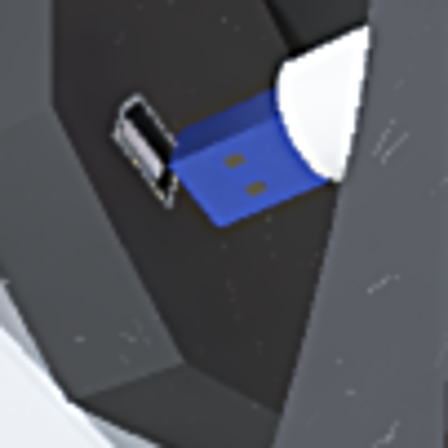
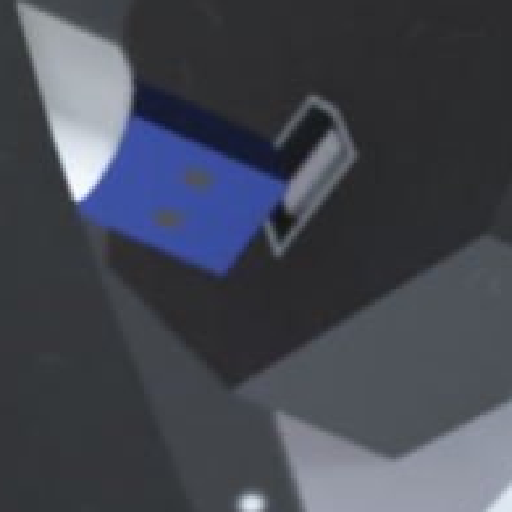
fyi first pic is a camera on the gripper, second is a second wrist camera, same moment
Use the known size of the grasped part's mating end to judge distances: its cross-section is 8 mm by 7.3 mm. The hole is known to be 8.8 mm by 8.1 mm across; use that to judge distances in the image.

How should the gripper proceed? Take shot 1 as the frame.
Move the grasped part 4.2 mm toward the top of the picture and 6.6 mm further from the camera. Then guide it straight in.
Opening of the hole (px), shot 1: x=149, y=145
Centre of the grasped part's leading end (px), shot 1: x=197, y=173
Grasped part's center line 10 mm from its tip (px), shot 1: x=290, y=132
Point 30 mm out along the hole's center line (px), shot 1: x=422, y=24
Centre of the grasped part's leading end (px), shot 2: x=247, y=196
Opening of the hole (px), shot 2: x=301, y=167
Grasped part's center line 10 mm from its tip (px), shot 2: x=116, y=139
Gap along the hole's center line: 6.6 mm
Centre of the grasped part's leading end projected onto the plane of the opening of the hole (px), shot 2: x=331, y=234
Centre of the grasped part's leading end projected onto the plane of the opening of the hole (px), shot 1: x=138, y=197
